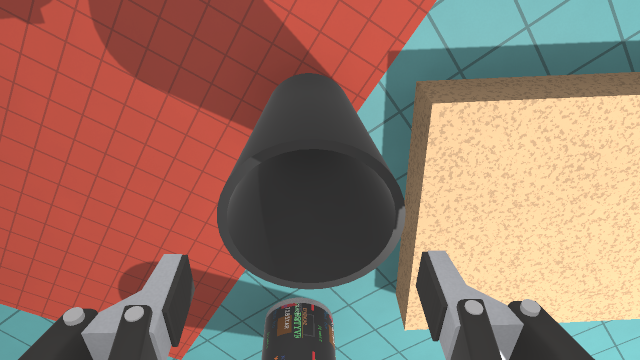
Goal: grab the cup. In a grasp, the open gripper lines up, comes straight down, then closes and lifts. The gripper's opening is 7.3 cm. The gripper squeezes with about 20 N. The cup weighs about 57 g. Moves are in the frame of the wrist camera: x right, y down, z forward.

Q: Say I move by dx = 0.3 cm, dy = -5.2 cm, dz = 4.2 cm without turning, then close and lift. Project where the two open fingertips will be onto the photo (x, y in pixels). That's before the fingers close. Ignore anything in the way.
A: [229, 126] and [401, 126]

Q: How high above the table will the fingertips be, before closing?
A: 5.3 cm

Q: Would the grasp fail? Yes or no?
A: No
